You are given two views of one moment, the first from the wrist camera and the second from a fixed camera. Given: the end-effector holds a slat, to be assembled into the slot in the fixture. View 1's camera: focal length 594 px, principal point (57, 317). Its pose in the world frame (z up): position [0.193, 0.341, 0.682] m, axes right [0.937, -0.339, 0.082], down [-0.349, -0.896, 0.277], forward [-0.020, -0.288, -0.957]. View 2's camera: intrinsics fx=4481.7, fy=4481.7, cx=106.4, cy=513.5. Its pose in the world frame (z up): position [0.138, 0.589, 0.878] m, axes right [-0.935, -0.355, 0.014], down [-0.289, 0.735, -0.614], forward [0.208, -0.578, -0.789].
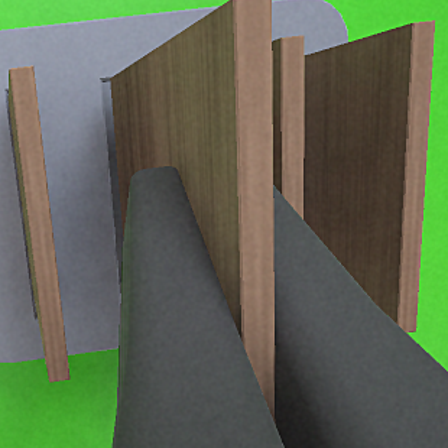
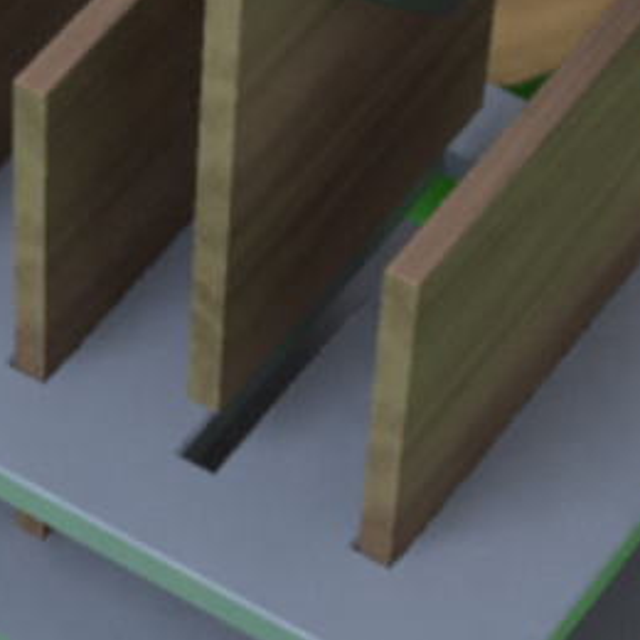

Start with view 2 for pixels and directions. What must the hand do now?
It's lined up and straight, so push it straight in.
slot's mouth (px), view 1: (121, 198)
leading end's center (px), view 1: (128, 202)
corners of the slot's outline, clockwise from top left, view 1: (102, 80), (121, 78), (138, 304), (121, 306)
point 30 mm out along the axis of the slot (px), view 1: (156, 214)
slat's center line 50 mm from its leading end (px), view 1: (212, 241)
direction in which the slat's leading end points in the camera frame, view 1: [-0.08, -0.28, 0.96]
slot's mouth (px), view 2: (333, 302)
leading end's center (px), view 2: (338, 249)
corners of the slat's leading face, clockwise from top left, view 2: (452, 93), (482, 108), (217, 415), (186, 399)
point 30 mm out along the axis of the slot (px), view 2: (351, 83)
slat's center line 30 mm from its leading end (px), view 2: (358, 23)
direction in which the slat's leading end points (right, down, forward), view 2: [-0.02, 0.61, 0.79]
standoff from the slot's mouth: 7 mm
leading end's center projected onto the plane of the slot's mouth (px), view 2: (334, 301)
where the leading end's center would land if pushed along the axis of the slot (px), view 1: (121, 199)
